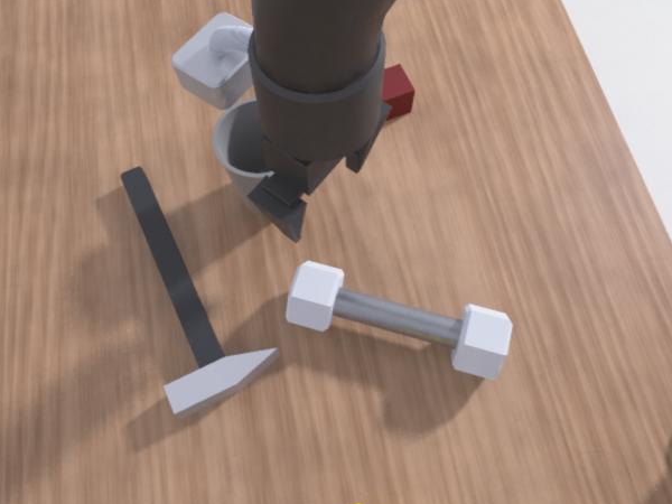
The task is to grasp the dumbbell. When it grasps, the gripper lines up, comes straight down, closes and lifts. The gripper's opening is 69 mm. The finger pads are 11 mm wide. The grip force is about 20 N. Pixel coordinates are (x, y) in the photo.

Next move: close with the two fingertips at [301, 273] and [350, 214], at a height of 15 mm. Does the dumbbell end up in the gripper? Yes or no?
No
